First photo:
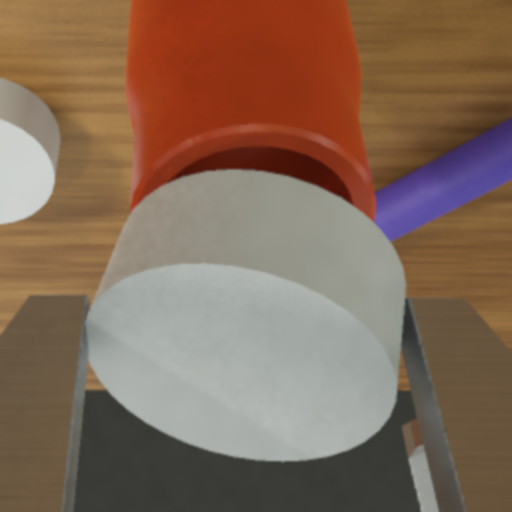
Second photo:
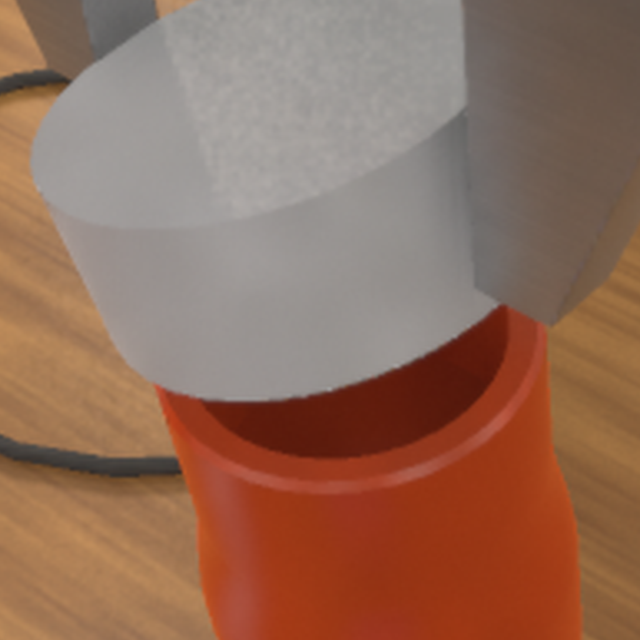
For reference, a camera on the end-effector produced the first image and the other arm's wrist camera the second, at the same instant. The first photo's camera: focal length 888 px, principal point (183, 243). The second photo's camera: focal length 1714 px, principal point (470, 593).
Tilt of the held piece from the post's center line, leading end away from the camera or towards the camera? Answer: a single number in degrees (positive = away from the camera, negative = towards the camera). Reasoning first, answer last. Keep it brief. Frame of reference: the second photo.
If it were straight, the held piece would be seen about 48° from end-on
It's seen about 59° from end-on
Its tail end leans 59 - 48 = 11° away from the camera, so its leading end points towards the camera
So: -11

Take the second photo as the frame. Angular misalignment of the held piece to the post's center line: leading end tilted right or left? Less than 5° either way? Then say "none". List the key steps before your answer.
Leading end at (330, 252)
10 mm back along its center line: (291, 144)
If it were straight, that would be at (312, 154)
The difference has a component of 19.1 px left
At about 13.08 px/mm, that's 19.1 / 13.08 = 1.5 mm
Its tail end leans asin(1.5 / 10) = 9° that way, so its leading end points right
So: right

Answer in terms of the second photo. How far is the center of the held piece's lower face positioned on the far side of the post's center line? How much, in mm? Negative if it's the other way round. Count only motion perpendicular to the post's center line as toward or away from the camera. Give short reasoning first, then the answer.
The second photo: leading end at (330, 252), post at (347, 335)
The first photo: leading end at (258, 278), post at (252, 222)
Let g be the gap along the axis, d the offset away from the second photo's camera, and s the offset to the right in the second photo
s ≈ -0.1 mm
In the second photo it looks 6.8 mm out along the axis: 0.71 g + 0.7 d = 6.8
In the first photo it looks 7.3 mm out along the axis: 0.72 g - 0.51 d - 0.47 s = 7.3
Solving: g = 9.9 mm, d = -0.3 mm
So: -0.3
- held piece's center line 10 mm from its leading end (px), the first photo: (243, 337)
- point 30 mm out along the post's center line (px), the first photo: (266, 409)
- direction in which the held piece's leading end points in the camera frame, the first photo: [0.24, -0.70, 0.67]
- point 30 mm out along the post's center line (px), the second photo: (290, 38)
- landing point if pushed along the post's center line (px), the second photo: (347, 338)
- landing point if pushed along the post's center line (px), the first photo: (254, 224)
